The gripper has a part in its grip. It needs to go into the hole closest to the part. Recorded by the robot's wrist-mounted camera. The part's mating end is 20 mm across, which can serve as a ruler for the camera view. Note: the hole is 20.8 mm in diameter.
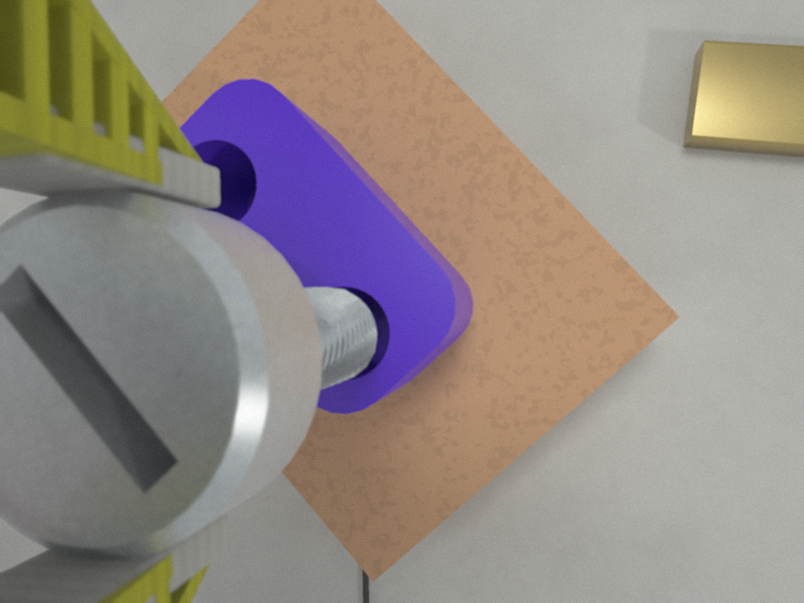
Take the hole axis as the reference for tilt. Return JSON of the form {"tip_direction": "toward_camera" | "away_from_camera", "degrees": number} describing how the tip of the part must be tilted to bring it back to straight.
{"tip_direction": "away_from_camera", "degrees": 2}

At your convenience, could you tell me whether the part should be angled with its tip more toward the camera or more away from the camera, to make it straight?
Away

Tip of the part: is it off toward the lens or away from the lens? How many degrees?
Toward the lens, 2°
